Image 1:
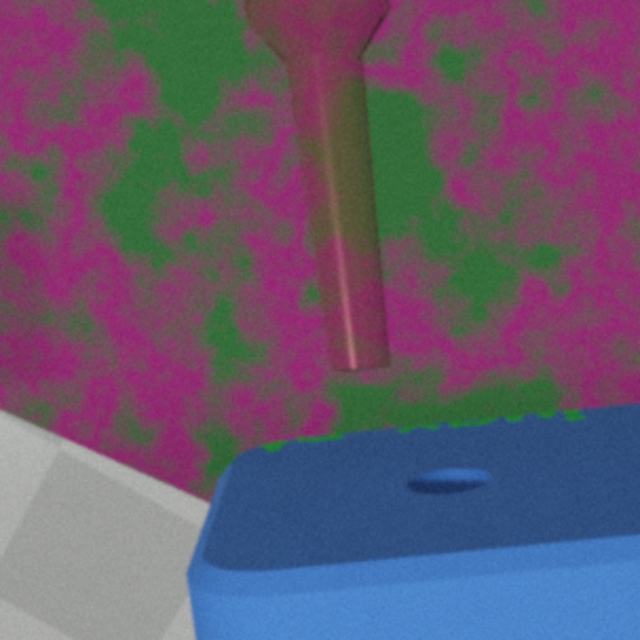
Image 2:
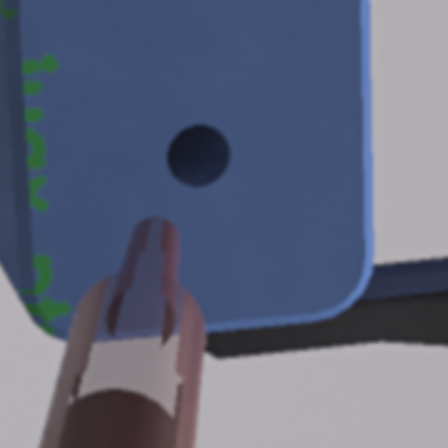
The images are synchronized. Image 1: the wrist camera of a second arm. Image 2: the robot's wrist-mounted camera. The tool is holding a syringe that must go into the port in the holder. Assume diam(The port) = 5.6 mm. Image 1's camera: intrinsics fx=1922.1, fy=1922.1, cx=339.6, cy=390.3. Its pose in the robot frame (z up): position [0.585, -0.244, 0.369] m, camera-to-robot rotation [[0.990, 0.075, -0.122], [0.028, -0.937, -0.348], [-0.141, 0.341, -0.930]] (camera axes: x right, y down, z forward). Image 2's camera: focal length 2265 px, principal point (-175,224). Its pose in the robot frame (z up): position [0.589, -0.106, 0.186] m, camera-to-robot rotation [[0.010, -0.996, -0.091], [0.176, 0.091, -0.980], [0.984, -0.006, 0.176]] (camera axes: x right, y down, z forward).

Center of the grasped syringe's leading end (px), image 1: (360,369)
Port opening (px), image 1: (448,481)
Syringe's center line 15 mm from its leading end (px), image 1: (334,150)
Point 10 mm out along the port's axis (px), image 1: (433,333)
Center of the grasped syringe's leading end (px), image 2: (154,240)
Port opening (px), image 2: (198,156)
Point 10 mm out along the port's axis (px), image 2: (227,182)
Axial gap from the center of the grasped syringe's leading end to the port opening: 6.9 mm
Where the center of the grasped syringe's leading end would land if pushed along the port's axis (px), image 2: (137,220)
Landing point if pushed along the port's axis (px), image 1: (371,465)

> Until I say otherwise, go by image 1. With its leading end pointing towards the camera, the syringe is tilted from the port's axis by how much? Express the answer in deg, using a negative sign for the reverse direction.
15

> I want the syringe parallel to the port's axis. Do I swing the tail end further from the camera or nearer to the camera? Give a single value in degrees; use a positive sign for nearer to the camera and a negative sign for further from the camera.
15

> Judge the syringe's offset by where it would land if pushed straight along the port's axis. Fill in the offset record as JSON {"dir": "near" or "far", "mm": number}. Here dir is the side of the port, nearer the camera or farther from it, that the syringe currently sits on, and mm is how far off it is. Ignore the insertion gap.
{"dir": "far", "mm": 5.8}

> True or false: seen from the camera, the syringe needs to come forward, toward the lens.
True
